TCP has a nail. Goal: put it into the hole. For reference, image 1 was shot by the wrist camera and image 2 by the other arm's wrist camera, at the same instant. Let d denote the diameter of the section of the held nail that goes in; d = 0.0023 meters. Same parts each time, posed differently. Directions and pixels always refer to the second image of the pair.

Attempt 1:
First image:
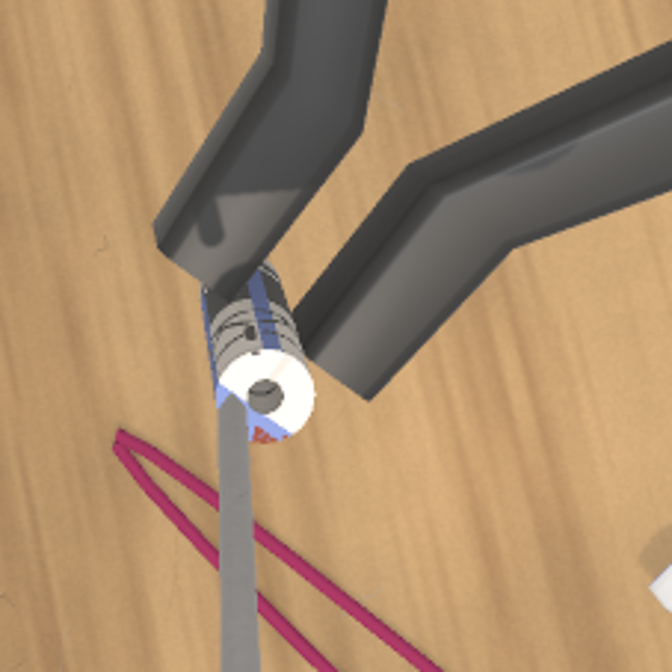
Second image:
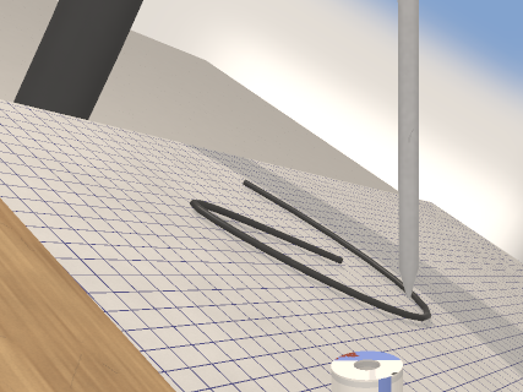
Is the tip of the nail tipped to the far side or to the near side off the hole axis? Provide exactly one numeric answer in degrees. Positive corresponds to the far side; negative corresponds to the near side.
-5
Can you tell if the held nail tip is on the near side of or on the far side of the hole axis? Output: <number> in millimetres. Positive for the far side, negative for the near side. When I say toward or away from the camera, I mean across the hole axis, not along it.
-0.5
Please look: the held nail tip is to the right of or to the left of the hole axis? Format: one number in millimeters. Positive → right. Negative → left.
5.0
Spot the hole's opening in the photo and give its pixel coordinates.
x=367, y=364
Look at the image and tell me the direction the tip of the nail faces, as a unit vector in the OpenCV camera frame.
[0.01, 0.99, 0.13]

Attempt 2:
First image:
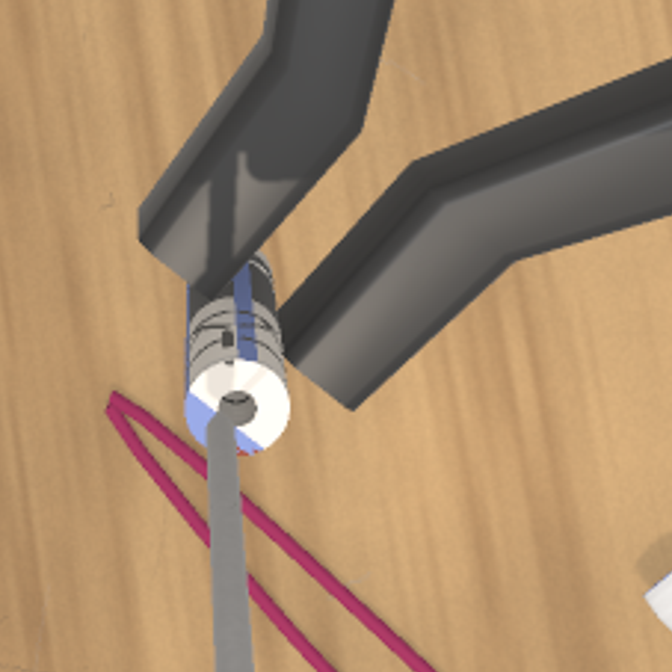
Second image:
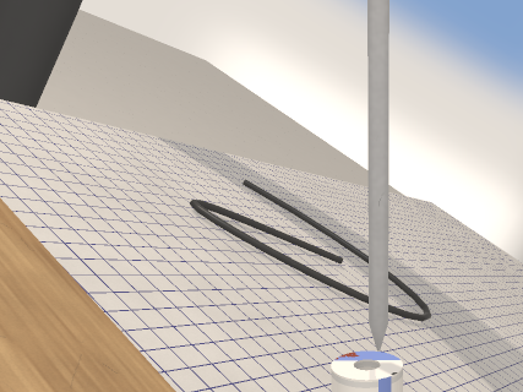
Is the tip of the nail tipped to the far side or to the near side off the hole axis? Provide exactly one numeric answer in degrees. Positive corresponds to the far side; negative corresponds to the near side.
1
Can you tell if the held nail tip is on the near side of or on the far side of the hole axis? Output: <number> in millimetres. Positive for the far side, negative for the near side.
0.7
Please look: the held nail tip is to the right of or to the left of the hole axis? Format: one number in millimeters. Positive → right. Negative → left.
1.4
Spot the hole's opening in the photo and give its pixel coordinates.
x=367, y=364
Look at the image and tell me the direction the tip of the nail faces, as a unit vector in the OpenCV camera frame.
[0.00, 0.97, 0.23]

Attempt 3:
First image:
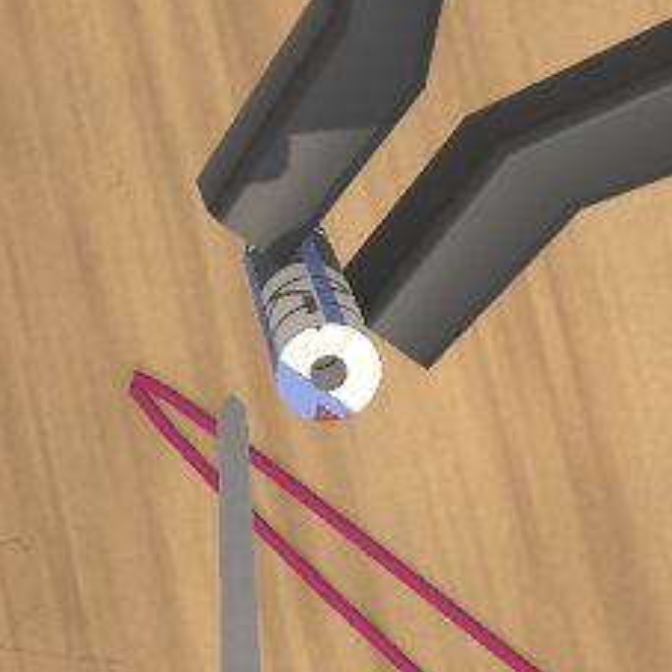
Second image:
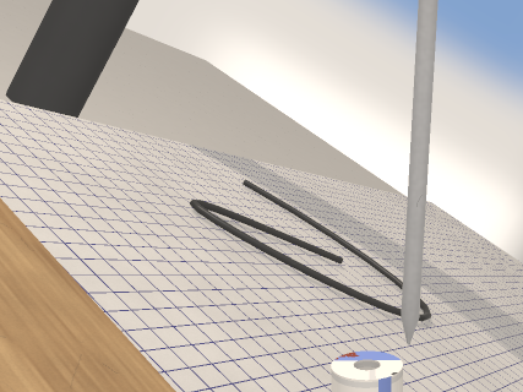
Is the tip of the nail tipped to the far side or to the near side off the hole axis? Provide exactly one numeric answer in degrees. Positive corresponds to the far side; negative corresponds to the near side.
-3
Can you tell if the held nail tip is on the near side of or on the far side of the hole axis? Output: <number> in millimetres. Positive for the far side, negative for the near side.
6.2
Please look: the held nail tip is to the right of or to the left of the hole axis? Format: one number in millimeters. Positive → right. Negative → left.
5.2
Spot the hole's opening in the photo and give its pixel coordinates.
x=367, y=364
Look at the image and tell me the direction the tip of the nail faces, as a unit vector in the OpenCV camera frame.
[-0.05, 0.99, 0.16]

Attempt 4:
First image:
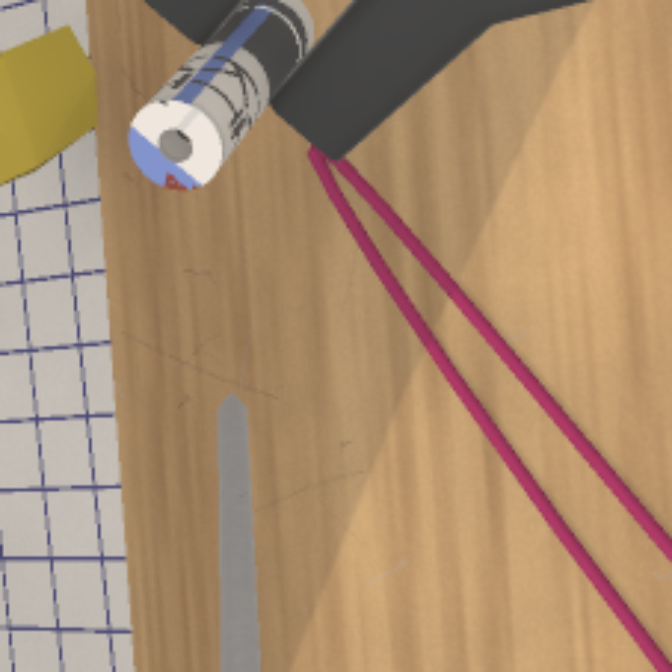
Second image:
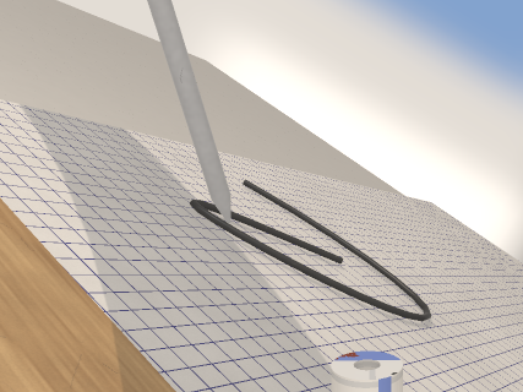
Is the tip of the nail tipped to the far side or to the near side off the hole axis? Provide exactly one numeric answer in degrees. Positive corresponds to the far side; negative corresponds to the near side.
17
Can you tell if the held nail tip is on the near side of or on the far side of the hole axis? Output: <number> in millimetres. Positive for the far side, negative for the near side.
6.3
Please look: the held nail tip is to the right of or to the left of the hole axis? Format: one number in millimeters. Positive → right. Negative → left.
-16.0
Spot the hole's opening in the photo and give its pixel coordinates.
x=367, y=364
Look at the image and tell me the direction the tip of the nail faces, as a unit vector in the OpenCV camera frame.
[0.16, 0.85, 0.49]
